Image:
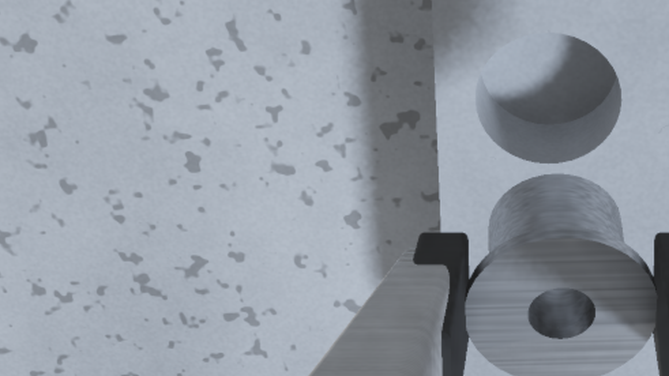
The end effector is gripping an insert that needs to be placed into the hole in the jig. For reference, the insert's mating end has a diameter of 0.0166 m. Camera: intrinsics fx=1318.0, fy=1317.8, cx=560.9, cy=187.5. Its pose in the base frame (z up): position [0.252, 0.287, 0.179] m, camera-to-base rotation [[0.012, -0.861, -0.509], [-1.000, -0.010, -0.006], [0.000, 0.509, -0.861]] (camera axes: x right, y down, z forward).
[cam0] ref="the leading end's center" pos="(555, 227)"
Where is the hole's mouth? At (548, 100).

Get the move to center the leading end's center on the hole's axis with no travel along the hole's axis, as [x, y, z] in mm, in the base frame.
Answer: [1.7, 1.1, 0.0]
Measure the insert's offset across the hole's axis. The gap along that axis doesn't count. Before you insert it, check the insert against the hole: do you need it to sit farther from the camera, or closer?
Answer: Closer
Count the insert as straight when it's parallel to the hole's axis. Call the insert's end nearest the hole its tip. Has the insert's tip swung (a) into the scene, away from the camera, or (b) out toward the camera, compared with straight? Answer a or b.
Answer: b
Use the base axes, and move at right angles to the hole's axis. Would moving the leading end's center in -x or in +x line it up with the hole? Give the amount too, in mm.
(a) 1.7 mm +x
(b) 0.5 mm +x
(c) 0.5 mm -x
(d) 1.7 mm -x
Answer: a
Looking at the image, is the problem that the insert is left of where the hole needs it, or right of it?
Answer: It's right of it.
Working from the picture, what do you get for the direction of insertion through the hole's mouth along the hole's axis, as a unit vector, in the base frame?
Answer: [0.00, 0.00, -1.00]
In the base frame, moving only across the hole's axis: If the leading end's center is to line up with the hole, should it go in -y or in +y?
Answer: +y
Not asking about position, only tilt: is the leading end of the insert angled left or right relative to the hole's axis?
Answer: left
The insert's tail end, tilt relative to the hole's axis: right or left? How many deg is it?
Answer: right, 3 deg
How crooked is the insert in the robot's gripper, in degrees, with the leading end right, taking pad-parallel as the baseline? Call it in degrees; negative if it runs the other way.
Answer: -3
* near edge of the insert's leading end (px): (556, 173)
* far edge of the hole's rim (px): (547, 163)
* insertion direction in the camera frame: [0.00, -0.51, 0.86]
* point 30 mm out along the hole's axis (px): (546, 207)
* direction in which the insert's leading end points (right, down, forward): [-0.05, -0.59, 0.80]
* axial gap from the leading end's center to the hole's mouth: 31.9 mm
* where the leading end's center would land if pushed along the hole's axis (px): (556, 110)
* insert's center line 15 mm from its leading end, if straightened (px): (554, 296)
